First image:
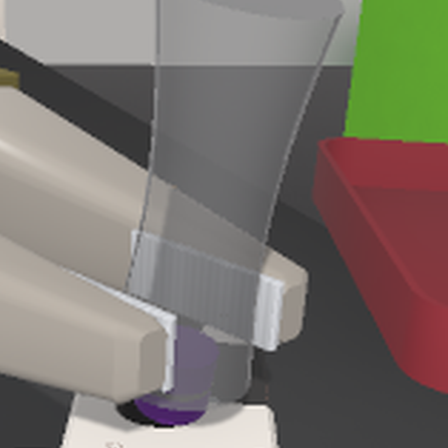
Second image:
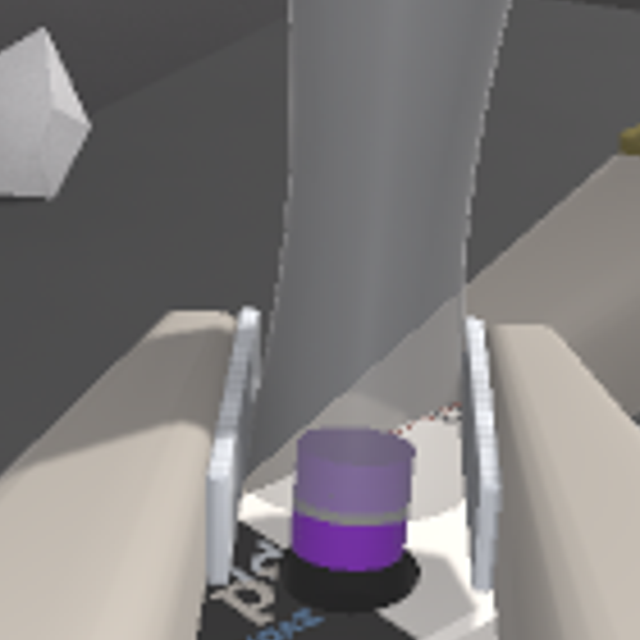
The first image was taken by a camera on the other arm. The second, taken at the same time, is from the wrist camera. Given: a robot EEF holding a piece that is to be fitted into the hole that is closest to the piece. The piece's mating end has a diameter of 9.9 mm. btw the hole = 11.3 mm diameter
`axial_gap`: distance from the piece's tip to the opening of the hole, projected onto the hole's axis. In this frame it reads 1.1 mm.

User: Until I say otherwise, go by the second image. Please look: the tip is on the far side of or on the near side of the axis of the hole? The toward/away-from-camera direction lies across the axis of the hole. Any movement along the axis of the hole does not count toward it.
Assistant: far side

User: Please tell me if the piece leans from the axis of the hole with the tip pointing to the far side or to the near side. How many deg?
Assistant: 11° to the near side

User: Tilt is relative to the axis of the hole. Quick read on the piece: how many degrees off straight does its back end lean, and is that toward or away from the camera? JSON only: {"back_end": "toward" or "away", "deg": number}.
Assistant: {"back_end": "away", "deg": 11}

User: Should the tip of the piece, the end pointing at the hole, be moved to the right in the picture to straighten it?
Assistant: Yes

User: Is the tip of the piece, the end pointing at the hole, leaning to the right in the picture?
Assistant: No
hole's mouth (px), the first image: (160, 406)
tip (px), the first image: (170, 403)
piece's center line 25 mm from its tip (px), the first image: (202, 235)
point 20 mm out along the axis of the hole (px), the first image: (167, 263)
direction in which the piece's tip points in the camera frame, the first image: [-0.18, 0.77, 0.61]
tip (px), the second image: (347, 547)
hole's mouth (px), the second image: (348, 570)
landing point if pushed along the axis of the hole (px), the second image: (346, 558)
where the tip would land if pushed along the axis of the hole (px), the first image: (169, 410)
